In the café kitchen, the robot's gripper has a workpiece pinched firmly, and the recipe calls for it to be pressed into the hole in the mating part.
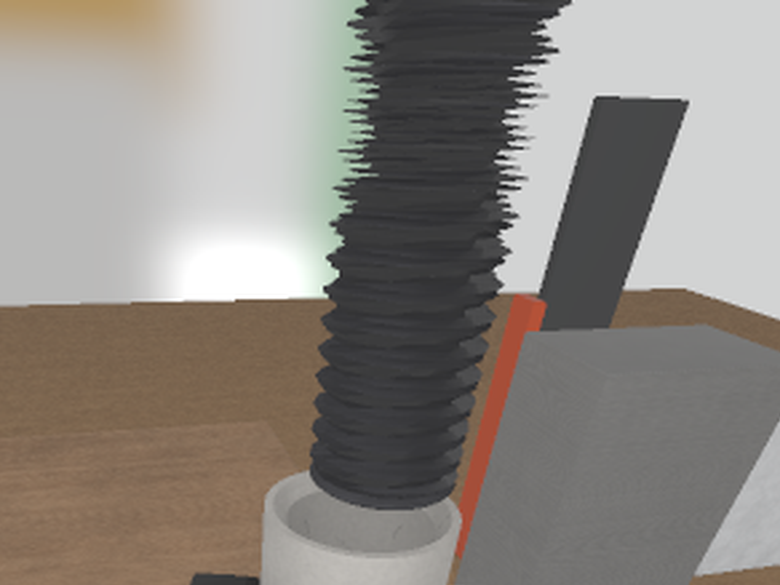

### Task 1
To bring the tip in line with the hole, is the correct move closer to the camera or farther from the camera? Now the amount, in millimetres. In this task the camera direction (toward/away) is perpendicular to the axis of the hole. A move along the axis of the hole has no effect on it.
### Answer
1 mm closer

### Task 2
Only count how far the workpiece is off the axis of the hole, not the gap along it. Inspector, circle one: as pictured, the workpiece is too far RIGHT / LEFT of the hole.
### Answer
Right

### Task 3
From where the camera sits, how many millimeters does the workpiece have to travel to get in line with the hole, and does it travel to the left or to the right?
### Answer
2 mm, to the left

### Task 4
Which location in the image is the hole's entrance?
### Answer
(361,507)

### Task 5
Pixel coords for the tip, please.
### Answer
(380,479)

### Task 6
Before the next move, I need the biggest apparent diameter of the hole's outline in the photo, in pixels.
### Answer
150

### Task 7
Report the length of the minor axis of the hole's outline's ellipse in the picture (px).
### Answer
67

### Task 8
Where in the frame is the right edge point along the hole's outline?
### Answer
(437,516)

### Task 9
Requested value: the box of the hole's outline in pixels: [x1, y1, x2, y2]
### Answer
[288, 476, 437, 544]

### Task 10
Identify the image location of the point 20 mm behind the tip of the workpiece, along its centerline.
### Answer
(406,317)

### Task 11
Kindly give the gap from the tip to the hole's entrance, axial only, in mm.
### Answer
4

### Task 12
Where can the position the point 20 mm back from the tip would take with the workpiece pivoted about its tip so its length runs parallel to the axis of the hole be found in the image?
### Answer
(406,317)

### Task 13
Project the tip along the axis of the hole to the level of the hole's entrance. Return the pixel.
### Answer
(376,506)
